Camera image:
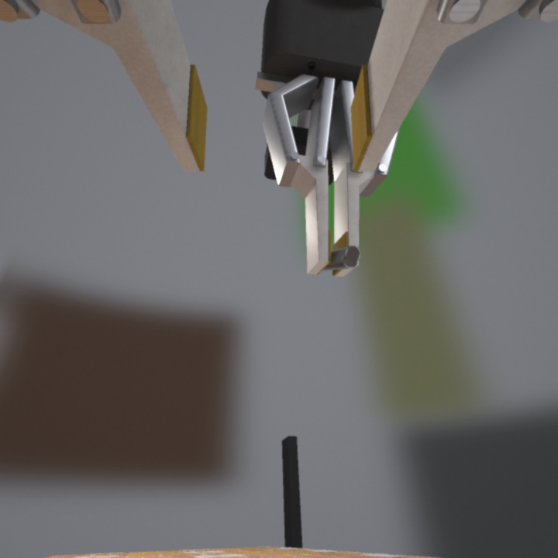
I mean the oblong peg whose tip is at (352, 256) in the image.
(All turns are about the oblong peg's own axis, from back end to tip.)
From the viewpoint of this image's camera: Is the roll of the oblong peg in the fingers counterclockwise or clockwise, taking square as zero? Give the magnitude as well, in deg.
Clockwise, 15°

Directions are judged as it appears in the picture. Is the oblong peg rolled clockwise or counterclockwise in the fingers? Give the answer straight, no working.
Clockwise

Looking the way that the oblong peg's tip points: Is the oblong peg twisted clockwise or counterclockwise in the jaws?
Counterclockwise

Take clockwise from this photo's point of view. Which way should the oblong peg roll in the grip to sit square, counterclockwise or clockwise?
Counterclockwise
